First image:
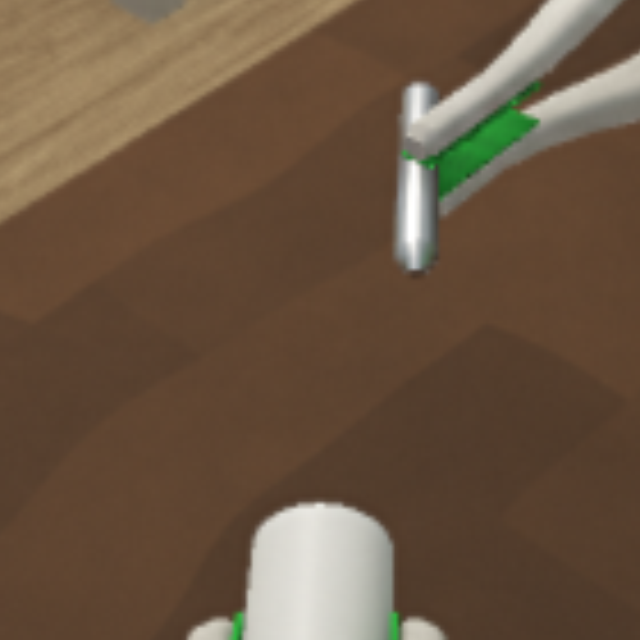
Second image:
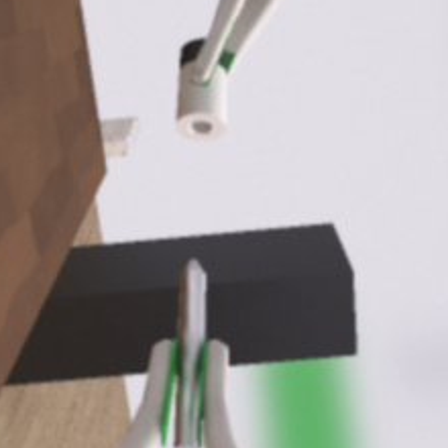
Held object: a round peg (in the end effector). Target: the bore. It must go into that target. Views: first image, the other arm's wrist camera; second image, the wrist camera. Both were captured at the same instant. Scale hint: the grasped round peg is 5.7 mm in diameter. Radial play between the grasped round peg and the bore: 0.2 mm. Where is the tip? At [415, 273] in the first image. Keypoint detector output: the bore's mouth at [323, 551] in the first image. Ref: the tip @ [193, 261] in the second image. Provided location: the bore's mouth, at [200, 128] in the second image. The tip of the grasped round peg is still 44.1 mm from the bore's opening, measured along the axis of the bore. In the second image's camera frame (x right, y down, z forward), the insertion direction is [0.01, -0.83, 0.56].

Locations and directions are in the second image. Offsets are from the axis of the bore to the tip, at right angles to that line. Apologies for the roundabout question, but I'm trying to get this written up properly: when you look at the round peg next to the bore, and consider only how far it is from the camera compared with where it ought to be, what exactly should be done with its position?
Move it farther from the camera

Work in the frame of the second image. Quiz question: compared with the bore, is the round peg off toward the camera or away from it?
Toward it

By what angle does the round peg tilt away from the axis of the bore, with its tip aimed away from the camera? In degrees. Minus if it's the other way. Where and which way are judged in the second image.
1.4
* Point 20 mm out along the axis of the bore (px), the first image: [331, 411]
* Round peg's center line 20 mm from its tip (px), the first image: [418, 179]
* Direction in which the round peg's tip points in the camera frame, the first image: [-0.05, 0.58, -0.81]
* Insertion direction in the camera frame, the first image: [-0.03, 0.58, -0.82]
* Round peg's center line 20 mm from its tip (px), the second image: [190, 347]
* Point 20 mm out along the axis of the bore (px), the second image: [198, 190]
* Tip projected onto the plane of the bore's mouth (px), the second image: [198, 108]
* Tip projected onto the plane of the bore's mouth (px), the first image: [416, 551]

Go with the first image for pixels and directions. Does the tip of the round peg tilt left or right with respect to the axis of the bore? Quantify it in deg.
Left, 1.4°

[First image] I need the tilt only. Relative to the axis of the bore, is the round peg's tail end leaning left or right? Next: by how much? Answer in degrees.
Right, 1.4°
